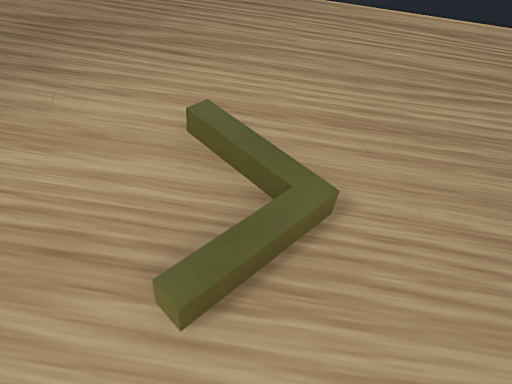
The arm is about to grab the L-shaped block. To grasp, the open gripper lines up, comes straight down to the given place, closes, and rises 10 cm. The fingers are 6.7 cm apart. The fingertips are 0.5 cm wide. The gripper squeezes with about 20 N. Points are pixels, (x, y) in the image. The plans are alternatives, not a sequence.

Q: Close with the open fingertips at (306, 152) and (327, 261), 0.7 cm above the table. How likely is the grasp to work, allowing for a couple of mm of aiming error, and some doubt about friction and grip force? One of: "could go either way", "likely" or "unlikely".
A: unlikely

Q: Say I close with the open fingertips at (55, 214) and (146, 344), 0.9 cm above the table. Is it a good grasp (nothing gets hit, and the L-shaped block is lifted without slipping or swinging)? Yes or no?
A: No

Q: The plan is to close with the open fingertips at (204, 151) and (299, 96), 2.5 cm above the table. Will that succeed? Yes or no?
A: No

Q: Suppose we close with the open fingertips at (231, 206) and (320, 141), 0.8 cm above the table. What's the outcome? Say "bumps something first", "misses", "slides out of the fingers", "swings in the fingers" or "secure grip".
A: secure grip

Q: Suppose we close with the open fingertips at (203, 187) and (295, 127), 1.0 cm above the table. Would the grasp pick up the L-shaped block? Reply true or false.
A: true

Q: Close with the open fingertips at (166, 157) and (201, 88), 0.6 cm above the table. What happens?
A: It slips out as the fingers close.
